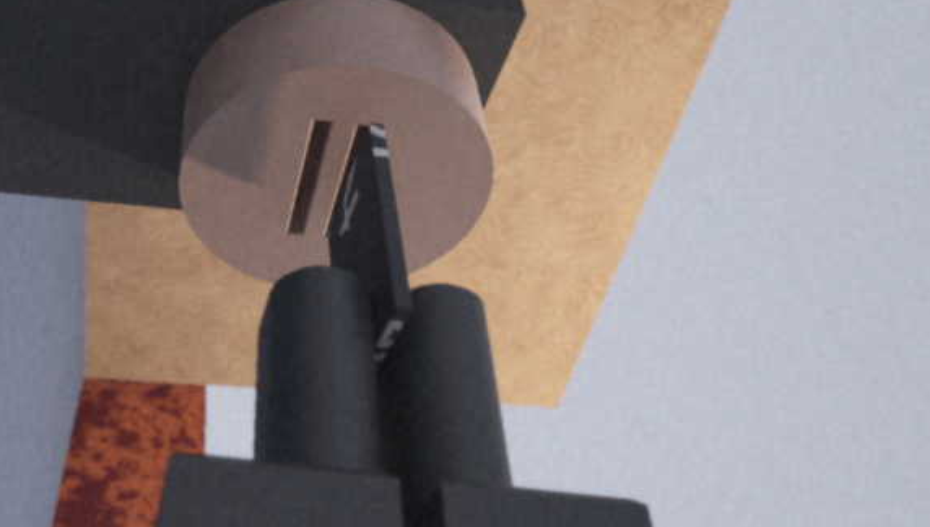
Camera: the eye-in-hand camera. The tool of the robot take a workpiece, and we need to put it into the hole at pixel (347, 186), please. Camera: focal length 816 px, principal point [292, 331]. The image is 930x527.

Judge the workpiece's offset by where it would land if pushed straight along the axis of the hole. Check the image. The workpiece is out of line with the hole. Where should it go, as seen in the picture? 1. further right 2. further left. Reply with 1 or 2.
2

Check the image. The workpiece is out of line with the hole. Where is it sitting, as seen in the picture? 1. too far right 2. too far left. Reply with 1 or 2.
1

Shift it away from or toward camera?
Away

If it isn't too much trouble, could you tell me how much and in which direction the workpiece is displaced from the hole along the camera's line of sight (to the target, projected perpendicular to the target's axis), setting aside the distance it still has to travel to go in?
3.8 mm toward the camera

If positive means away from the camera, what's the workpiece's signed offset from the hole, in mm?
-3.8 mm

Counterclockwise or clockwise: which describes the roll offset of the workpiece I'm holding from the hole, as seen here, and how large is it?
Clockwise, 3°.
